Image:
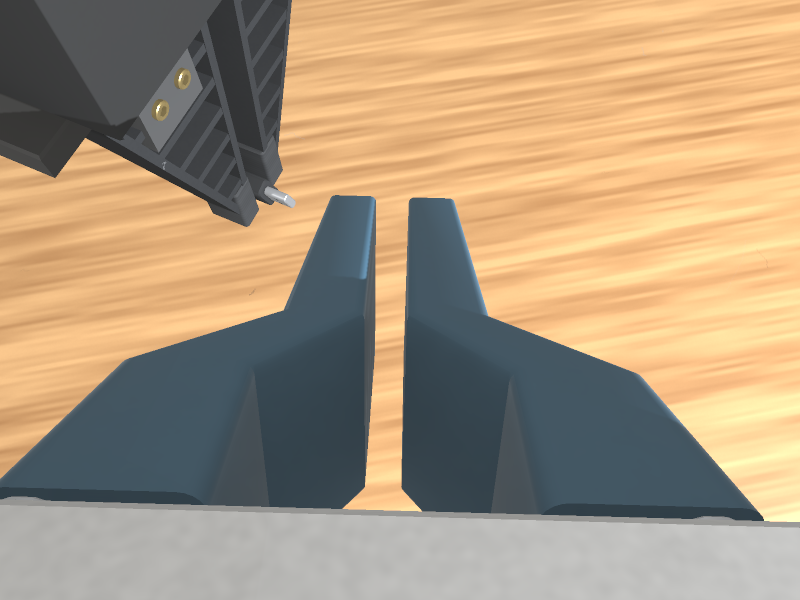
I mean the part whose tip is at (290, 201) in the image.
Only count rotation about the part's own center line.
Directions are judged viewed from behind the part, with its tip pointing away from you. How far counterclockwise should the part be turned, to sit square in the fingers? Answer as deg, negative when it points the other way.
+17
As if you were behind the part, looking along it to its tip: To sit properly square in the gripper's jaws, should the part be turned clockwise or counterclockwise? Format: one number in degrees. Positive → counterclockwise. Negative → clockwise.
+17
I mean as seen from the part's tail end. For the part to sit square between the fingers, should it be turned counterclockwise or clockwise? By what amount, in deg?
Counterclockwise, 17°
